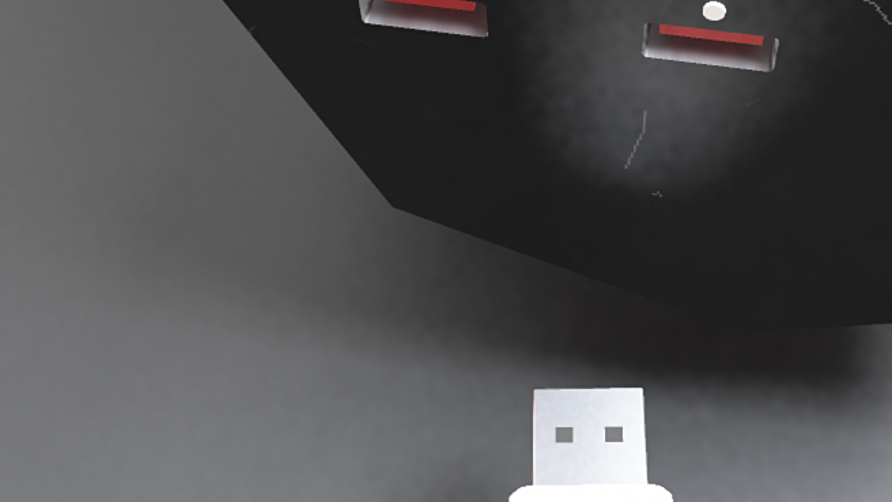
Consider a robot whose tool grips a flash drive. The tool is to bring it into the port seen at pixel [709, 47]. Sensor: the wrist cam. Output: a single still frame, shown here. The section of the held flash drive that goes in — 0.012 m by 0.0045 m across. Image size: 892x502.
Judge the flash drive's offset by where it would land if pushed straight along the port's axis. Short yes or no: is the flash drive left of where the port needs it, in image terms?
Yes
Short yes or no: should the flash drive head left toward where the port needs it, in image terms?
No
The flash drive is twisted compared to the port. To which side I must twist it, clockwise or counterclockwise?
Clockwise
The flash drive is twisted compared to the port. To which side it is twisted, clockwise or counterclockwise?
Counterclockwise
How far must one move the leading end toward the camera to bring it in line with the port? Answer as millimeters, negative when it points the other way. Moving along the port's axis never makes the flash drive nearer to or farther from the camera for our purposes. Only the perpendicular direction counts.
42.1
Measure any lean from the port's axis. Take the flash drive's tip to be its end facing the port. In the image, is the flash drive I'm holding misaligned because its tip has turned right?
No
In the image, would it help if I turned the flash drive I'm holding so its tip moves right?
Yes
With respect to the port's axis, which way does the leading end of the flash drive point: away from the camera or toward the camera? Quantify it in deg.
away, 3°
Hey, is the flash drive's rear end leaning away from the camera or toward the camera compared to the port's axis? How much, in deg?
toward, 3°
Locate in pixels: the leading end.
(588, 397)
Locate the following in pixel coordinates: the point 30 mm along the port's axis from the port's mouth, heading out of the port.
(674, 330)
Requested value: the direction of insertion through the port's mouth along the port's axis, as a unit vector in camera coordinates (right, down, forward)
[0.16, -0.78, 0.60]
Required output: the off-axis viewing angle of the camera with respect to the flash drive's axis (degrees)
61°
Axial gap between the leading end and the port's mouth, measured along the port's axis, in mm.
16.6 mm
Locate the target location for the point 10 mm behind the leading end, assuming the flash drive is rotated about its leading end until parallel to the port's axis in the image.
(574, 482)
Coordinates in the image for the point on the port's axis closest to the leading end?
(691, 193)
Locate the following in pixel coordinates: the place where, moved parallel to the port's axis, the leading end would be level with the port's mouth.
(609, 269)
